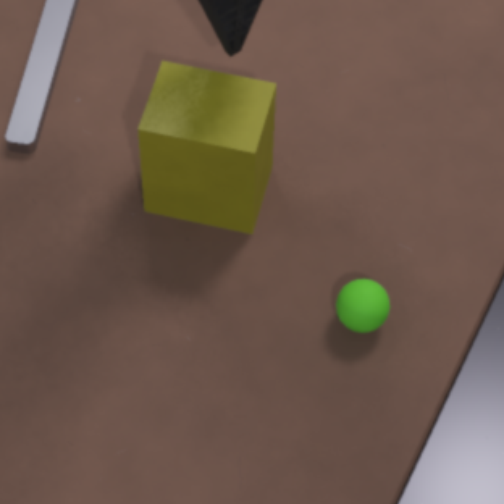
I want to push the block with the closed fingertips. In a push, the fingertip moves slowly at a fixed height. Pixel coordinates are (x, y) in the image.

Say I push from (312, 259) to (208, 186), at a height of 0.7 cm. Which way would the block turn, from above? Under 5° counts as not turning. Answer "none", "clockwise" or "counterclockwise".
clockwise
